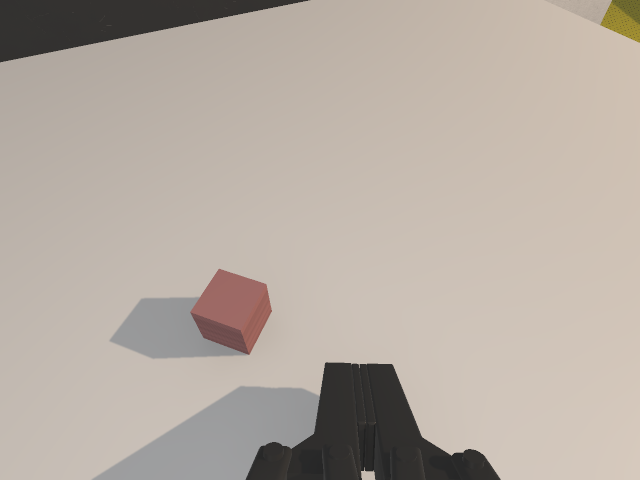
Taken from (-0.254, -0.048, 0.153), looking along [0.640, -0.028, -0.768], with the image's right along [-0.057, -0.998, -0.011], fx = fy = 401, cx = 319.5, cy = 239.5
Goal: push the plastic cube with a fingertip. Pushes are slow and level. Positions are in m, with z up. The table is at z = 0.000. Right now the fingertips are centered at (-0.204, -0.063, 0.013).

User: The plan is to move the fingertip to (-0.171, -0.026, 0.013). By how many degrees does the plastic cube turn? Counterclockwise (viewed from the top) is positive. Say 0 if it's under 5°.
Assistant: 16

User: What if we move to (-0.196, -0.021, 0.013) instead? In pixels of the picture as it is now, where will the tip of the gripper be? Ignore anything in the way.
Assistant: (241, 368)
